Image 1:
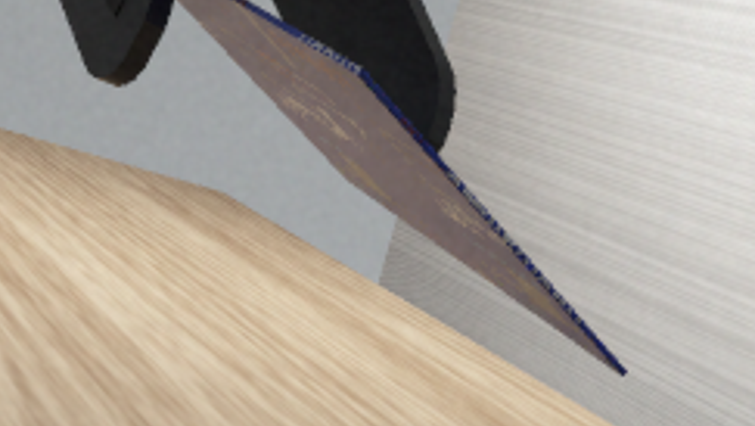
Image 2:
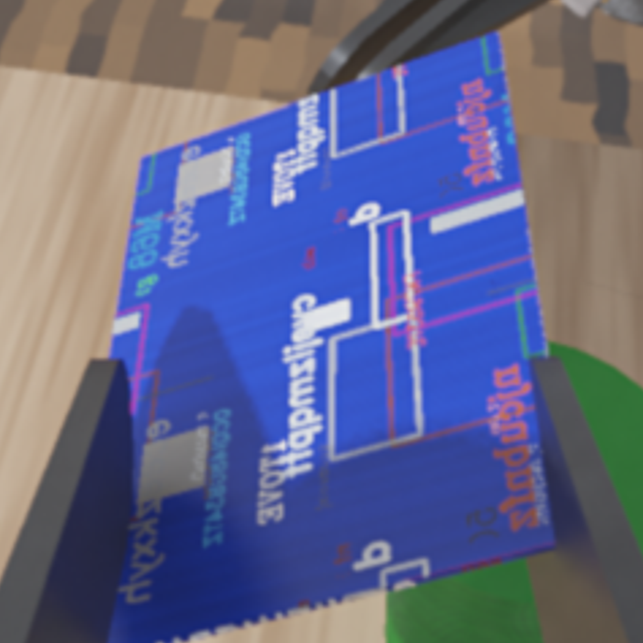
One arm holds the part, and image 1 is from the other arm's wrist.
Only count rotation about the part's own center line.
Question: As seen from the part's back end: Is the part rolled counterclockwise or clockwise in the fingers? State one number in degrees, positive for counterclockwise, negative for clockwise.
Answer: 23.0

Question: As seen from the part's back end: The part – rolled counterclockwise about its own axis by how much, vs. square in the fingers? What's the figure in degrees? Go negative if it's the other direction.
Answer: 23.0
